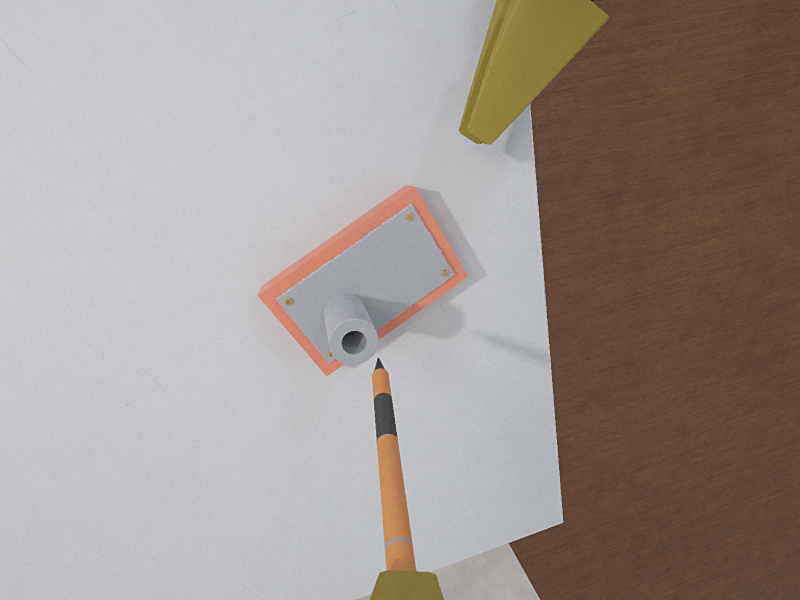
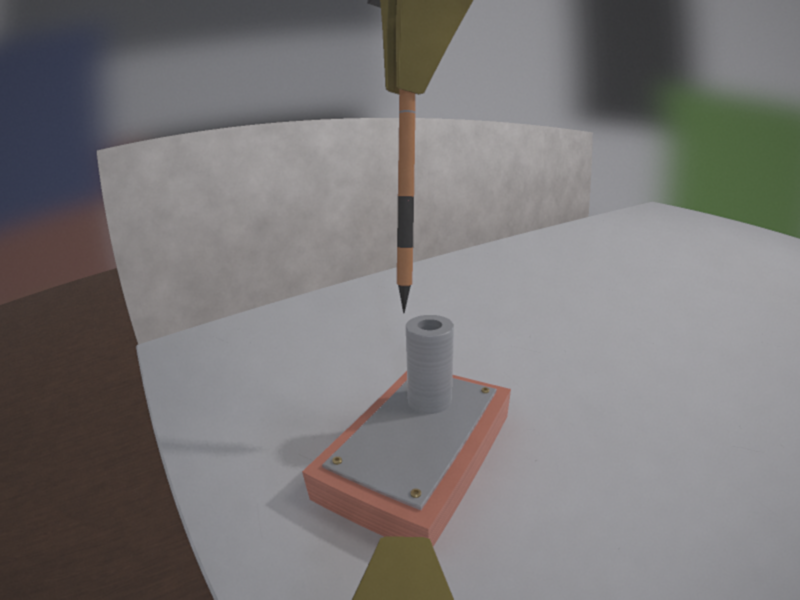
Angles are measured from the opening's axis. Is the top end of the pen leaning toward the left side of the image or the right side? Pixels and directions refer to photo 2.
Right side
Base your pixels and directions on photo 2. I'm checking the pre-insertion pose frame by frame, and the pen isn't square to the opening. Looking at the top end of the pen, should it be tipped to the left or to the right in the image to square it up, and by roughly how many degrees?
To the left, about 3°
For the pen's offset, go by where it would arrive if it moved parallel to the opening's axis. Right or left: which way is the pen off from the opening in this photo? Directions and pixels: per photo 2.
It's off to the left.
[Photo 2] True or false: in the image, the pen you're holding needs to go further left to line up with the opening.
False
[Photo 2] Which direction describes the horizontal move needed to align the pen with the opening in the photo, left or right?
Right
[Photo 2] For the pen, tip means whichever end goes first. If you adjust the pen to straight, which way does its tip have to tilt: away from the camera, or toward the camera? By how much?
Away from the camera, 9 degrees
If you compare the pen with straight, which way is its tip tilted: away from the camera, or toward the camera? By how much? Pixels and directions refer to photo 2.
Toward the camera, 9 degrees
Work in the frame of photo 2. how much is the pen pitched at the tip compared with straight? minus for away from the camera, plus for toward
+9°
